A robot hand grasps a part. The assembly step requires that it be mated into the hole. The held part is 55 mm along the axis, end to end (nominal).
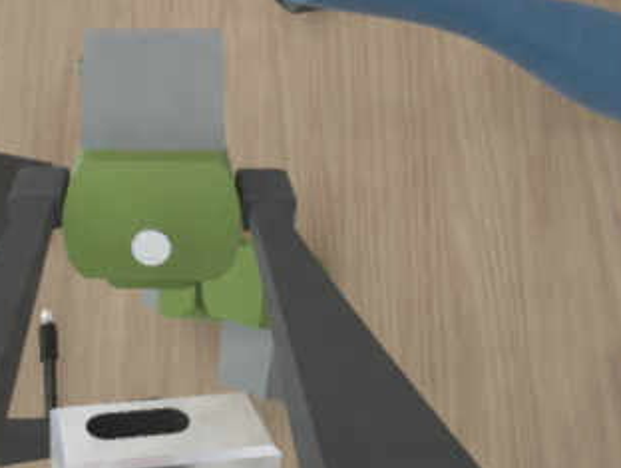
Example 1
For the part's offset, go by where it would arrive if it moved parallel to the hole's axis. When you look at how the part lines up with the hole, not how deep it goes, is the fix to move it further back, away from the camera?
No
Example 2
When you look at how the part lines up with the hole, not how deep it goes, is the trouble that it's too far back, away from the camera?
Yes
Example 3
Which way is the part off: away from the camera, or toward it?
away
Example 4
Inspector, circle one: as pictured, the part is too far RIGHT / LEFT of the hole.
Right
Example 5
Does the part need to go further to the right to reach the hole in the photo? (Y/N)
N
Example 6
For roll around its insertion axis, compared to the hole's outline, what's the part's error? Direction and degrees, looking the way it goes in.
Clockwise 12°
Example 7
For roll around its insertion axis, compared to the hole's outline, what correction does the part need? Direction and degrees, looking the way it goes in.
Counterclockwise 12°
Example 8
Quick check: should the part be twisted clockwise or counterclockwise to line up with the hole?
counterclockwise
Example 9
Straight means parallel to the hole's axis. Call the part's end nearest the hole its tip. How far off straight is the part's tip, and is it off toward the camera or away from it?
4°, away from the camera
